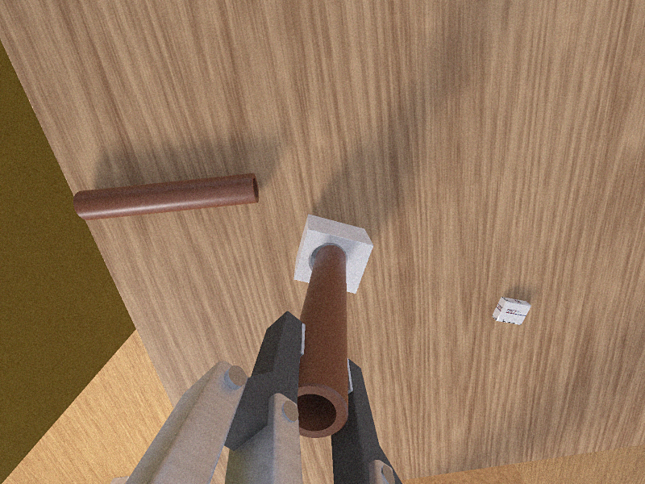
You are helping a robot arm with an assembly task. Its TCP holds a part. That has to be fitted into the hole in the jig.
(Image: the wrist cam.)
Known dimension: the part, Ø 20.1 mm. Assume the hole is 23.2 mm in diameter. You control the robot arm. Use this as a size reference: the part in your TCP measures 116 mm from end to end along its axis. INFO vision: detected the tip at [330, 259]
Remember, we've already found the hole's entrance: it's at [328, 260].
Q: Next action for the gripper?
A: Tilt the part's rear end 6° to the right and 4° away from the viewer, pivoting on its tip. Shift the part 1.9 mm to the left and 1.2 mm away from the viewer. Then guide it straight in.
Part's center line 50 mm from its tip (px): [326, 296]
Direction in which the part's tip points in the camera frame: [0.07, -0.31, 0.95]
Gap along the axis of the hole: 1.4 mm
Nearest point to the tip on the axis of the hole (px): [328, 261]
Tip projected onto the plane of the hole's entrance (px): [330, 258]
